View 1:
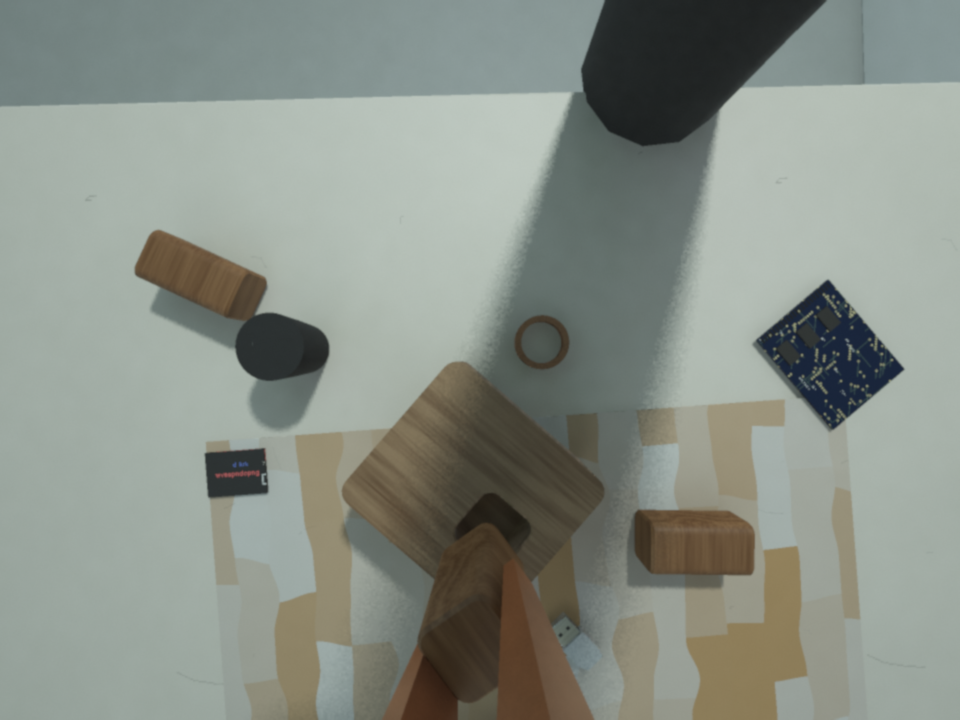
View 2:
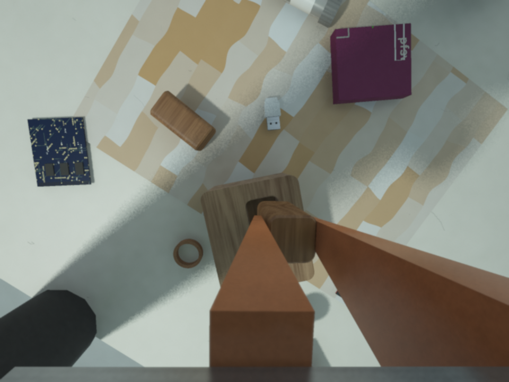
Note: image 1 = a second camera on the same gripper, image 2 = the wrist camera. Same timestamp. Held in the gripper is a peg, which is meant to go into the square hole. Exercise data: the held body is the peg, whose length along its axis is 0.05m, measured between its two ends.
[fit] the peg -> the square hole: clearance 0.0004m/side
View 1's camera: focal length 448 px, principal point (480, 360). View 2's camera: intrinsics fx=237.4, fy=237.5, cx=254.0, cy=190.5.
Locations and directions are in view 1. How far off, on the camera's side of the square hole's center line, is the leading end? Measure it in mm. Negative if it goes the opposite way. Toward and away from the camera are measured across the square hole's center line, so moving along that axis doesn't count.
-4.6
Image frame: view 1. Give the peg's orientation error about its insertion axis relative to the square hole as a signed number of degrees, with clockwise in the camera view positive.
13°
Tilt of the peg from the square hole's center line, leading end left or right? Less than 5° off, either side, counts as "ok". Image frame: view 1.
ok
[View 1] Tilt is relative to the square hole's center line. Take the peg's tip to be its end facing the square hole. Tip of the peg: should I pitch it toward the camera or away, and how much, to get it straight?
Away, 3°
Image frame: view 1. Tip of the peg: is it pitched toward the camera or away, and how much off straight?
Toward, 3°
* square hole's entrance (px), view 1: (492, 531)
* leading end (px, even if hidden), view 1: (482, 561)
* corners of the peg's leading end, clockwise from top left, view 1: (440, 554), (488, 520), (524, 569), (476, 602)
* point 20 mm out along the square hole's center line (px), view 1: (494, 551)
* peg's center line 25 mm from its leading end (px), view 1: (478, 599)
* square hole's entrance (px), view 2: (263, 214)
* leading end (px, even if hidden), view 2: (274, 218)
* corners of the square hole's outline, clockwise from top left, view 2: (244, 201), (277, 195), (283, 227), (250, 233)
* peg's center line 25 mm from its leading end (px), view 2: (282, 227)
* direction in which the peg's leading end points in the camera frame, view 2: [-0.11, -0.11, 0.99]
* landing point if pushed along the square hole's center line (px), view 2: (271, 213)
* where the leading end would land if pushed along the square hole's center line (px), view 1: (482, 542)
